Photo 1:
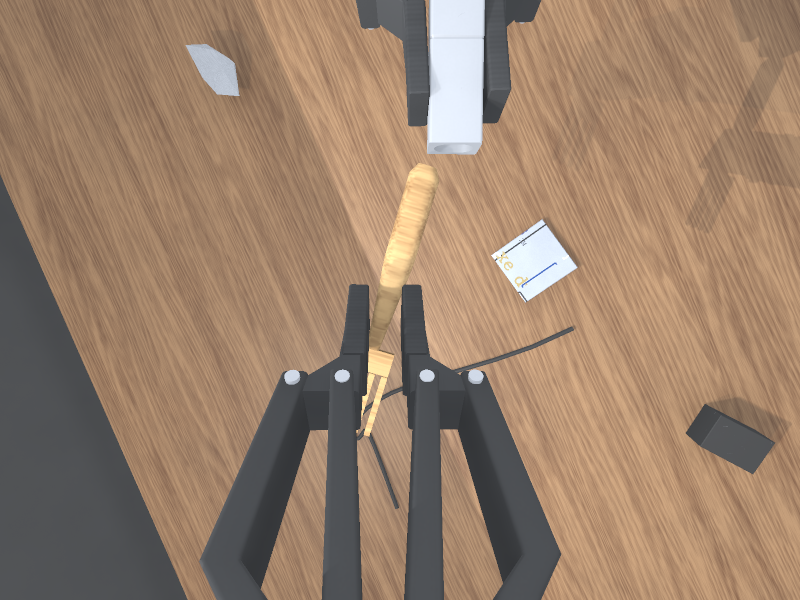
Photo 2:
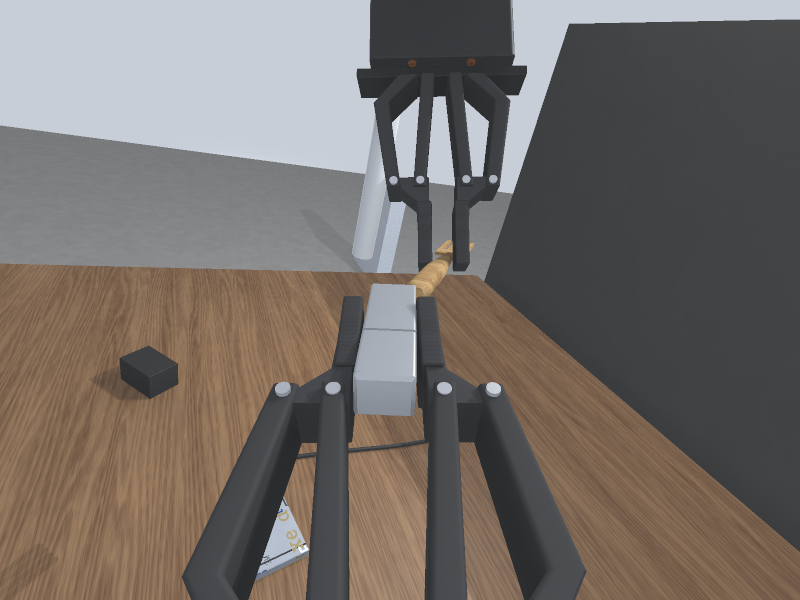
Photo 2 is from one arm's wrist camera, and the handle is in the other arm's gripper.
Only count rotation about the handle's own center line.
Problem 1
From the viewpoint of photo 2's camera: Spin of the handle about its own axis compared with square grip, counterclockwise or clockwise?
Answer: Clockwise
